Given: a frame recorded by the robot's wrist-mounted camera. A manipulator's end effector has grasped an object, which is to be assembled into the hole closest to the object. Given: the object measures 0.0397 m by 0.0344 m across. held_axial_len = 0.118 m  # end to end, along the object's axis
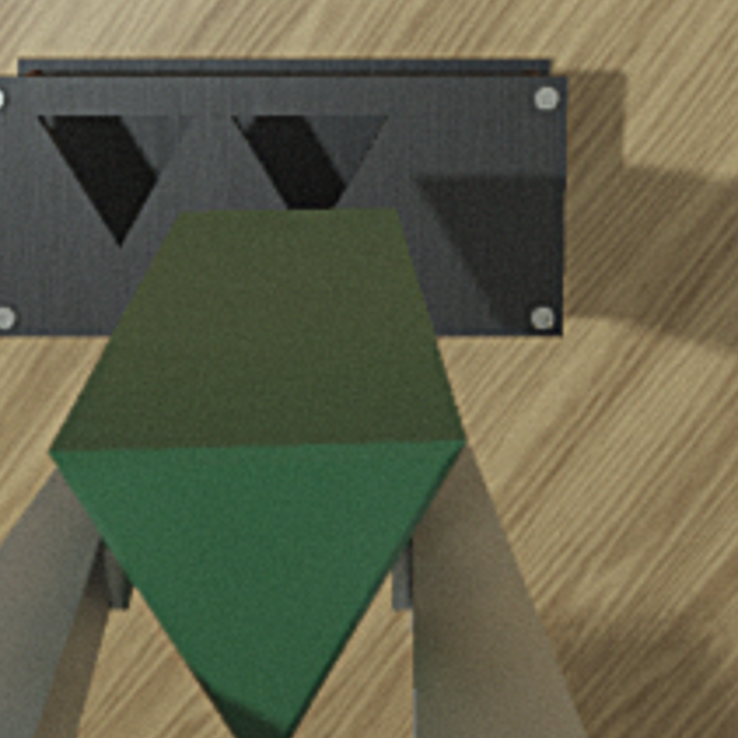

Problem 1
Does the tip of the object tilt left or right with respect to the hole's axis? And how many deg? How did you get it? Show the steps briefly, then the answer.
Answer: Tip at [289, 268]
50 mm back along its center line: [281, 349]
If it were straight, that would be at [259, 364]
The difference has a component of 22.2 px right
At about 6.75 px/mm, that's 22.2 / 6.75 = 3.3 mm
Its tail end leans asin(3.3 / 50) = 4° that way, so its tip points left
Answer: Left, 4°

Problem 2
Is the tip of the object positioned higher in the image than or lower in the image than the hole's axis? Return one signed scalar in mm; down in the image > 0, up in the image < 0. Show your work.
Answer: Tip at [289, 268], hole at [310, 160]
Gap along the axis ≈ 90.8 mm
Pushed straight in, it lands at [320, 168]
Its miss has a component of 8.0 px down in the image
Scale that way ≈ 3.79 px/mm
Offset = 8.0 / 3.79 = 2.1 mm
Answer: 2.1

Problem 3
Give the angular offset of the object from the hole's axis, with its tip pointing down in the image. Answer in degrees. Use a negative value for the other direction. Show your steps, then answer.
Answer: Tip at [289, 268]
50 mm back along its center line: [281, 349]
If it were straight, that would be at [259, 364]
The difference has a component of 14.5 px up in the image
At about 6.46 px/mm, that's 14.5 / 6.46 = 2.2 mm
Its tail end leans asin(2.2 / 50) = 3° that way, so its tip points down in the image
Answer: 3

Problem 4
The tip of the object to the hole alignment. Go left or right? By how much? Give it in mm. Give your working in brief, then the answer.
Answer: Tip at [289, 268], hole at [310, 160]
Gap along the axis ≈ 90.8 mm
Pushed straight in, it lands at [320, 168]
Its miss has a component of 10.2 px right
Scale that way ≈ 3.87 px/mm
Offset = 10.2 / 3.87 = 2.6 mm
Answer: Left, 2.6 mm

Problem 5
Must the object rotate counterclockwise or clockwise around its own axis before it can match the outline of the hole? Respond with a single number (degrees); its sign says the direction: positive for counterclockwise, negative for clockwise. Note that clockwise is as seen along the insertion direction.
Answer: 0

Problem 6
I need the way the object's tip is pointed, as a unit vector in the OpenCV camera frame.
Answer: [-0.07, -0.11, 0.99]

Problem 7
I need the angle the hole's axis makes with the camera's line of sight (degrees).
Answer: 12°

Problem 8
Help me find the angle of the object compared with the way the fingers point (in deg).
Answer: 17°
